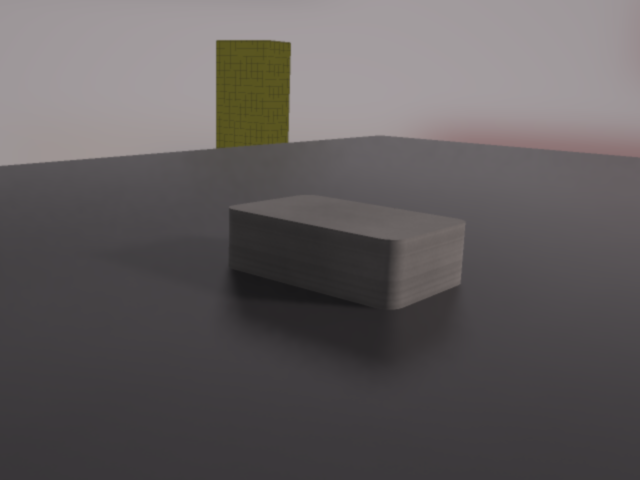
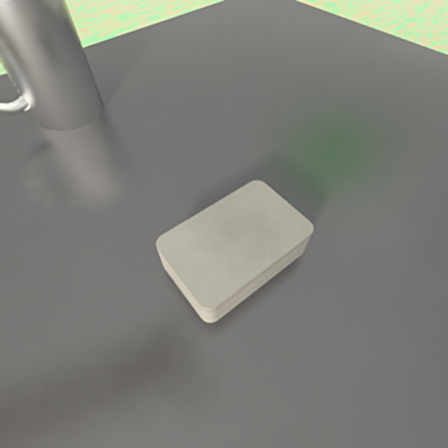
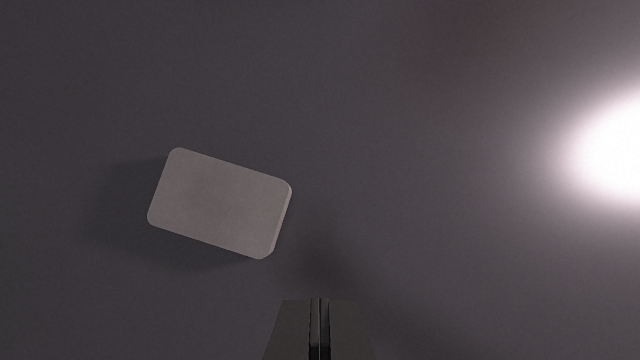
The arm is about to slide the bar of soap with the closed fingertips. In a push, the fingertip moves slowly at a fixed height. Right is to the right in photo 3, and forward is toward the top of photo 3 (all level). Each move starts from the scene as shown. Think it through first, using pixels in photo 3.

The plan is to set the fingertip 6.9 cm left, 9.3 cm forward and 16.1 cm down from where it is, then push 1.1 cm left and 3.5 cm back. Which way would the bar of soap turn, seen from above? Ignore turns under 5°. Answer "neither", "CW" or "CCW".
Center of mass: (223, 203)
Path: (223, 127) to (206, 175)
Looking along the push, its line passes 1.8 cm right of the center of mass.
Pushing on the right turns it counterclockwise.
Answer: CCW

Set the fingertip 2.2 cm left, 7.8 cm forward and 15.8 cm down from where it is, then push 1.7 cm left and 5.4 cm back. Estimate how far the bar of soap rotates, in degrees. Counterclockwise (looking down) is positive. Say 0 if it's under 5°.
Center of mass: (223, 203)
Path: (288, 147) to (262, 225)
Looking along the push, its line passes 3.1 cm left of the center of mass.
Pushing on the left turns it clockwise.
Answer: -42

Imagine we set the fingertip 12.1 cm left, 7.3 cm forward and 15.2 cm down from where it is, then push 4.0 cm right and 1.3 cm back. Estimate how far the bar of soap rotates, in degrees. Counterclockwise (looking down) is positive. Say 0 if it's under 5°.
Center of mass: (223, 203)
Path: (143, 153) to (200, 171)
Looking along the push, its line passes 1.6 cm left of the center of mass.
Pushing on the left turns it clockwise.
Answer: -11

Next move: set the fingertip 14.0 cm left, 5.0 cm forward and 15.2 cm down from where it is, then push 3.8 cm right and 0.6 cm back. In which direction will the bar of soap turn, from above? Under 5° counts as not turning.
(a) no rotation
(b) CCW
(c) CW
Center of mass: (223, 203)
Path: (114, 186) to (169, 195)
The line of the push goes through the center of mass.
That leaves almost no lever to turn it.
Answer: a

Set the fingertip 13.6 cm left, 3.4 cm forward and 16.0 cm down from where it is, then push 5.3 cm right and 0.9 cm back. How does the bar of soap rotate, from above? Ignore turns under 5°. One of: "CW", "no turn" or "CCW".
Center of mass: (223, 203)
Path: (123, 210) to (199, 223)
Looking along the push, its line passes 1.7 cm right of the center of mass.
Pushing on the right turns it counterclockwise.
Answer: CCW
